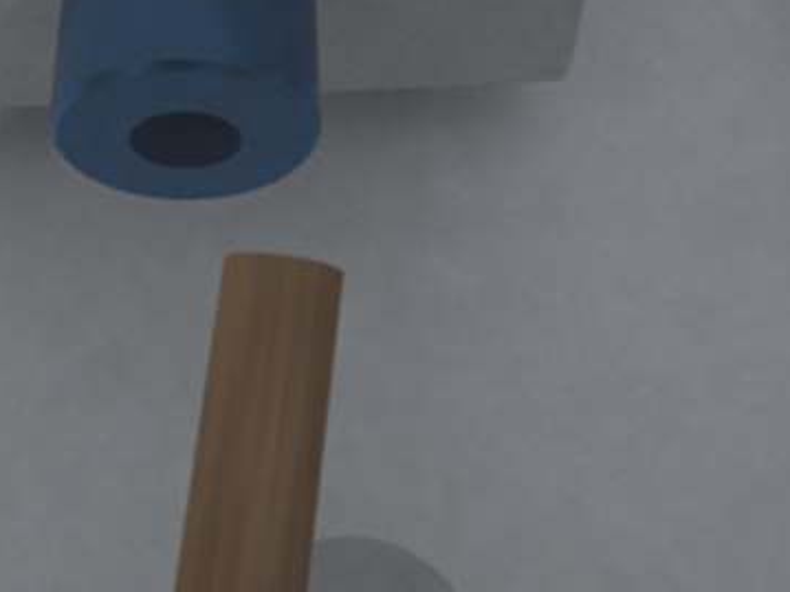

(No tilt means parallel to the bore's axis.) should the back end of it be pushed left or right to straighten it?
right
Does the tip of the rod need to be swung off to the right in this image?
No.
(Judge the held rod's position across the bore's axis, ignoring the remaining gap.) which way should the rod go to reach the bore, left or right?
left
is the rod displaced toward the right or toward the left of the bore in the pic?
toward the right
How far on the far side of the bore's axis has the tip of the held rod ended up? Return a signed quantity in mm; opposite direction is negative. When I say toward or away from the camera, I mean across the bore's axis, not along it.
-3
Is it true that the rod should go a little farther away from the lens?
Yes
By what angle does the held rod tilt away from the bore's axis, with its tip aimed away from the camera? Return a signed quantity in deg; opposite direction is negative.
-14.9
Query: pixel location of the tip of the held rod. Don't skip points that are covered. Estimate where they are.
(284, 265)
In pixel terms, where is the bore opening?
(185, 140)
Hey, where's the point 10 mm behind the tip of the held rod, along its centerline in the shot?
(248, 530)
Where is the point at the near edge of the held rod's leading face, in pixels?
(284, 254)
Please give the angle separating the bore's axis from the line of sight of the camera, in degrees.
60.4°
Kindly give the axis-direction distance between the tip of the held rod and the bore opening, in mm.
8 mm
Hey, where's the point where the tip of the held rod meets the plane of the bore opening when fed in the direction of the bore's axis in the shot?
(281, 106)
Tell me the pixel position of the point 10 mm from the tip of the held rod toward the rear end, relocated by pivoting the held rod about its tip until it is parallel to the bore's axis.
(289, 523)
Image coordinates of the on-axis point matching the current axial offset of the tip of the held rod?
(180, 296)
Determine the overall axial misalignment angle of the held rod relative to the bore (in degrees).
17.0°
